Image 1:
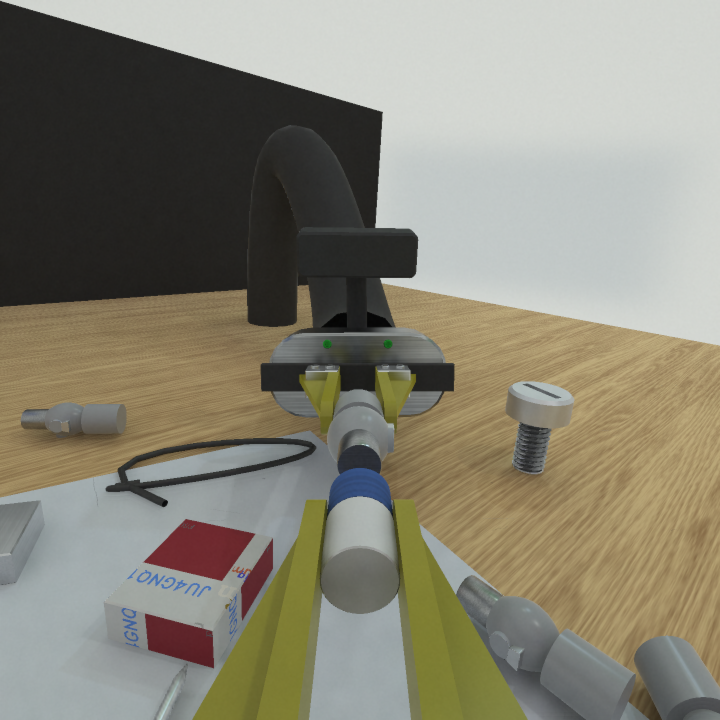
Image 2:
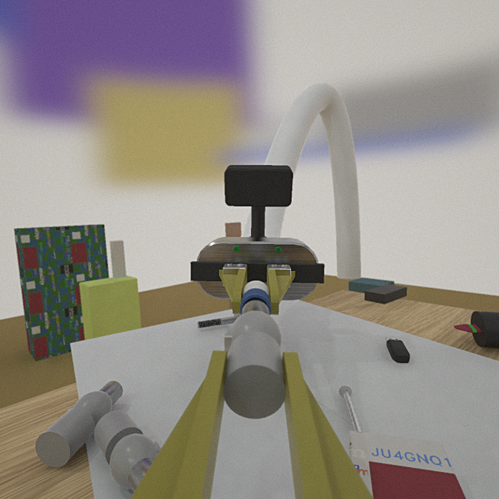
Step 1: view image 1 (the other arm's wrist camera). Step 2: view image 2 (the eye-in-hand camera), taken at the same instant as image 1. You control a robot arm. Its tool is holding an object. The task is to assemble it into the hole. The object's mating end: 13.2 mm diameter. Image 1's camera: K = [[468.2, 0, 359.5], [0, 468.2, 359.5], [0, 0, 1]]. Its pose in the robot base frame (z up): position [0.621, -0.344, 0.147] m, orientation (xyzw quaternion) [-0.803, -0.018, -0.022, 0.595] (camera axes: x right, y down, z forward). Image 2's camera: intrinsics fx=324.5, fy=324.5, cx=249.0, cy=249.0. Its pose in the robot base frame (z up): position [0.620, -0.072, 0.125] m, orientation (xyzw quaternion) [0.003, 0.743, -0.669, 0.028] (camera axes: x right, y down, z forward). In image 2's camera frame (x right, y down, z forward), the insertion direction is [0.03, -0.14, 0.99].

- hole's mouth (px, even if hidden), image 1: [360, 495]
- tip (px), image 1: [359, 465]
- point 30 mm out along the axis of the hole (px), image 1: [360, 446]
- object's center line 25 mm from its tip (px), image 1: [358, 438]
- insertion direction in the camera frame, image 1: [0.00, 0.26, -0.97]
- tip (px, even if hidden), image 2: [255, 312]
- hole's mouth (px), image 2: [255, 309]
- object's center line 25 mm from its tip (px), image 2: [255, 338]
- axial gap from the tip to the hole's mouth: 11.6 mm
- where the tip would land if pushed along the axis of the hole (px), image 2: [255, 305]
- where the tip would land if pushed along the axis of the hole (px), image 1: [359, 486]
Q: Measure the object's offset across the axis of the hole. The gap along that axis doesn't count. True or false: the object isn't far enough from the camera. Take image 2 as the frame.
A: True
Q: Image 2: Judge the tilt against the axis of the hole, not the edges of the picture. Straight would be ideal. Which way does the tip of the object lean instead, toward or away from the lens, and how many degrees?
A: Toward the lens, 6.1°
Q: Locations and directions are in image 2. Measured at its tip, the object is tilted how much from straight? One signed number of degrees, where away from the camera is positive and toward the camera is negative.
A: -6.1°
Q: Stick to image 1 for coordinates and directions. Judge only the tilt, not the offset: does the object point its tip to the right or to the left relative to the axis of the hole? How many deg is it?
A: 0.5° right
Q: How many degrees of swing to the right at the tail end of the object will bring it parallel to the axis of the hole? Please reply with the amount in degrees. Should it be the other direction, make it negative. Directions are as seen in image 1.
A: 0.5
